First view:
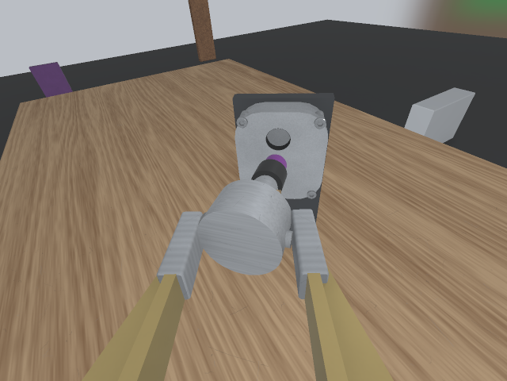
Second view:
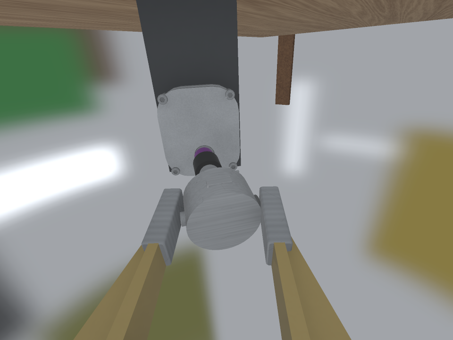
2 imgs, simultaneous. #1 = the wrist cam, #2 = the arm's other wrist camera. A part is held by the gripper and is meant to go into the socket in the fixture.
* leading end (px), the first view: x=276, y=163
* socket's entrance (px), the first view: x=278, y=139
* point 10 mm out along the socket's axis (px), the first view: x=276, y=148
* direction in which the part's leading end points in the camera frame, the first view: [0.29, -0.56, 0.77]
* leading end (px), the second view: x=203, y=155
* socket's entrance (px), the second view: x=204, y=154
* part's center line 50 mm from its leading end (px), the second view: x=219, y=206
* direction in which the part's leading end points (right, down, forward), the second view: [-0.23, -0.52, 0.82]
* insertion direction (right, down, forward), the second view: [-0.08, -0.46, 0.88]
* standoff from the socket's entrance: 0.0154 m
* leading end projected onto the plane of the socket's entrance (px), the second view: x=203, y=146
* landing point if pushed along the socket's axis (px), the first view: x=278, y=148

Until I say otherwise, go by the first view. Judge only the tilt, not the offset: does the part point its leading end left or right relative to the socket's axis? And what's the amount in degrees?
right, 9°

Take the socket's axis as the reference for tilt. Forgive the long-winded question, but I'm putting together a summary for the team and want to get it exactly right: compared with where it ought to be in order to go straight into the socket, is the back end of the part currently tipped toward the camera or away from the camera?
Toward

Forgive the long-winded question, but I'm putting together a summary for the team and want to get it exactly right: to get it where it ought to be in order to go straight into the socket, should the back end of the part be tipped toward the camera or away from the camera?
Away

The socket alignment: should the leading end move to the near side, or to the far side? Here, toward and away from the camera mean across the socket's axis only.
near side

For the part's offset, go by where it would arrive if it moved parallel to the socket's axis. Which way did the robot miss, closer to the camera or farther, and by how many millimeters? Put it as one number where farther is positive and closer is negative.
+6.1 mm
